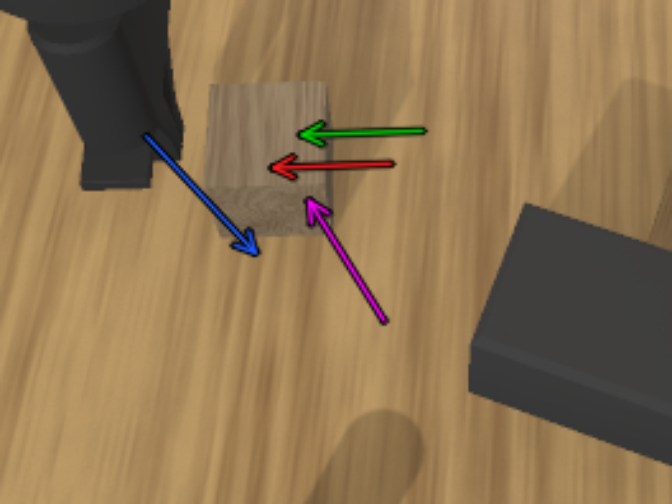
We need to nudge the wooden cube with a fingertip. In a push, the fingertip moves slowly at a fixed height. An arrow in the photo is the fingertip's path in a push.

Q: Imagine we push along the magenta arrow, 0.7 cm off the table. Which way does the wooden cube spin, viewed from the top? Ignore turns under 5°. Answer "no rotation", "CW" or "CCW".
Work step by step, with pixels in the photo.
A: The push goes from (384, 321) to (309, 201).
In the photo, it goes mostly up.
The center of mass is at (272, 160). Projected to the push's height, it's at (276, 178).
The push's line passes right of the center of mass.
Pushing up, right of the center of mass, turns it counterclockwise.
Answer: CCW
